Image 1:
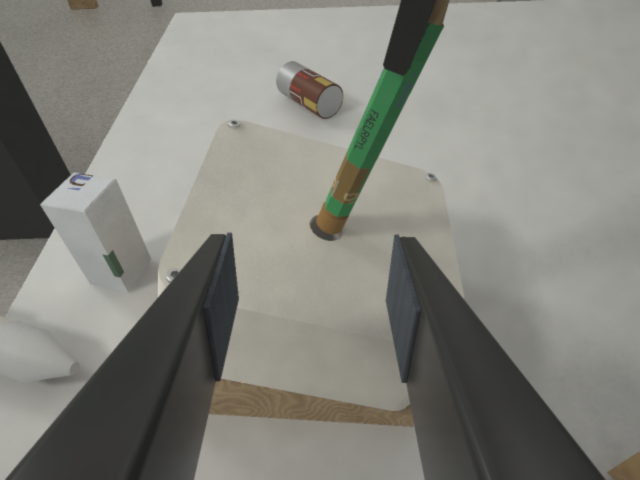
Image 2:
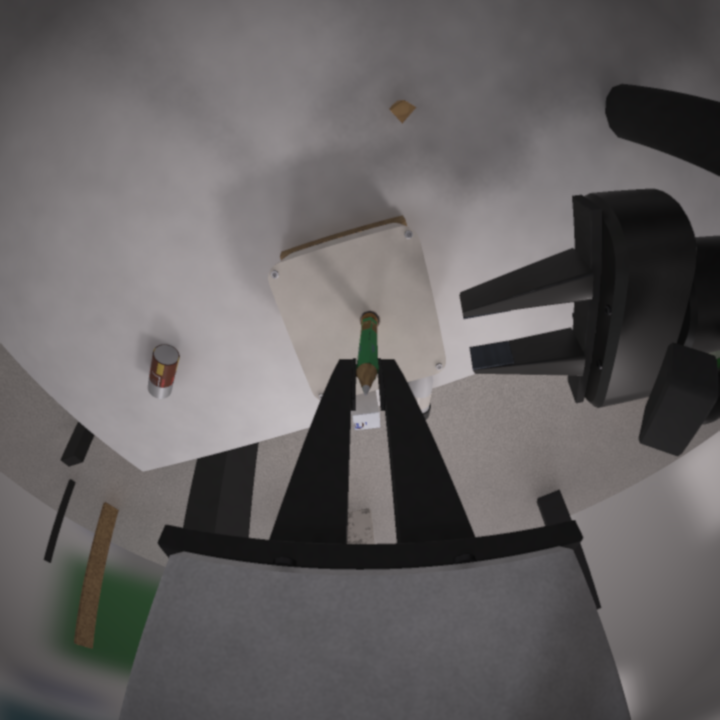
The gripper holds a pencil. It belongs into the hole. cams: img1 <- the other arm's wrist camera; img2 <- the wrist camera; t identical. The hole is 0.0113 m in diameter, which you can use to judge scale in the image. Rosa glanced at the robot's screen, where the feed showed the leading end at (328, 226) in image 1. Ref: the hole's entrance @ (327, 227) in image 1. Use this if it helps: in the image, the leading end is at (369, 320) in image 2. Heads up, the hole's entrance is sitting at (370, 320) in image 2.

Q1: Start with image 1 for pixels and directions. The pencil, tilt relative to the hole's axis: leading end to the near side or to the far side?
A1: near side
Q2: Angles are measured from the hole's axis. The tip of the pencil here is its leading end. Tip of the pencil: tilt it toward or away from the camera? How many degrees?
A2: Away, 2°
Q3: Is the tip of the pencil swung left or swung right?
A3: It's swung left.
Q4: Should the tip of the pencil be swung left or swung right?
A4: It should be swung right.
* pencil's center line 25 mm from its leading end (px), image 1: (355, 169)
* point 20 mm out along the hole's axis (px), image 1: (344, 183)
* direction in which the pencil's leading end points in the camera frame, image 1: [-0.31, 0.67, 0.68]
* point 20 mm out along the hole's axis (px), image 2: (371, 332)
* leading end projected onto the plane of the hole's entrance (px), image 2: (369, 319)
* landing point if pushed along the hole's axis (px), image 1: (328, 226)
